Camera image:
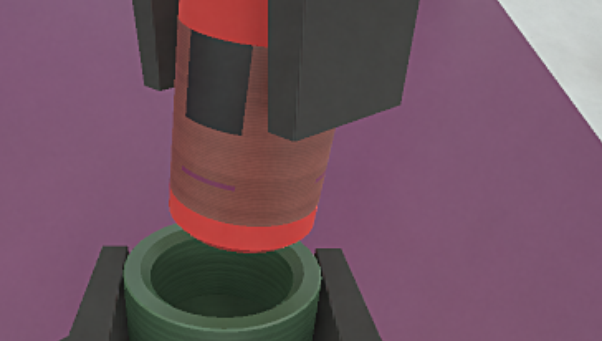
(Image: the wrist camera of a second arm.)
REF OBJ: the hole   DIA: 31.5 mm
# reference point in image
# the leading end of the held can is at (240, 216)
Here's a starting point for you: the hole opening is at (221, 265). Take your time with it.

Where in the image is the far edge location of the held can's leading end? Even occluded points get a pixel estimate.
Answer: (240, 187)

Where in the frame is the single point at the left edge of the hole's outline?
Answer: (150, 262)

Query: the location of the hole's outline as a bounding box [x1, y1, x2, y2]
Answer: [149, 228, 294, 311]

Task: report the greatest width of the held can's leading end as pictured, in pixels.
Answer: 125 px

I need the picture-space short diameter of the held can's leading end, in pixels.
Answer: 65 px

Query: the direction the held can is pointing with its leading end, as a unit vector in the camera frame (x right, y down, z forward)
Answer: [-0.07, 0.80, 0.59]

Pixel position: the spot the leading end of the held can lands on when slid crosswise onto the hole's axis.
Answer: (223, 219)

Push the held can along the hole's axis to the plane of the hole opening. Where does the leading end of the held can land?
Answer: (238, 262)

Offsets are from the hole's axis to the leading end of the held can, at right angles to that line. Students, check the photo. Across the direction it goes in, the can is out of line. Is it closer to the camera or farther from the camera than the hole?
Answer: Farther

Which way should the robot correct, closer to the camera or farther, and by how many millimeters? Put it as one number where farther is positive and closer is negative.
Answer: -1.3 mm

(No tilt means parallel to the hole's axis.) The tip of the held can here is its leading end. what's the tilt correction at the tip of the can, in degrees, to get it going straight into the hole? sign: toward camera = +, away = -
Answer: +2°

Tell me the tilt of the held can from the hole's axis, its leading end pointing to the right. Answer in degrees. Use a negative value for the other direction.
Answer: -4

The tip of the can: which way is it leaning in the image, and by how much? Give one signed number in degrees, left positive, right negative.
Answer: 4°
